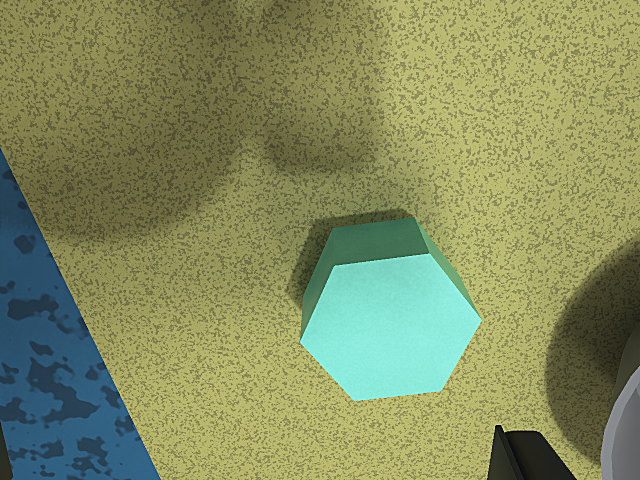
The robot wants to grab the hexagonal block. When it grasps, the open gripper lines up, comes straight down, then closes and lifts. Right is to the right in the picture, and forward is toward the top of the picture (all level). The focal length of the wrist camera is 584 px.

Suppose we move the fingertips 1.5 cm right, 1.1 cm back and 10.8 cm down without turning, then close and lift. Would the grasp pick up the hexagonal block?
No

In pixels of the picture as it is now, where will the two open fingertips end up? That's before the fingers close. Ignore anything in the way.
[229, 240] and [445, 243]
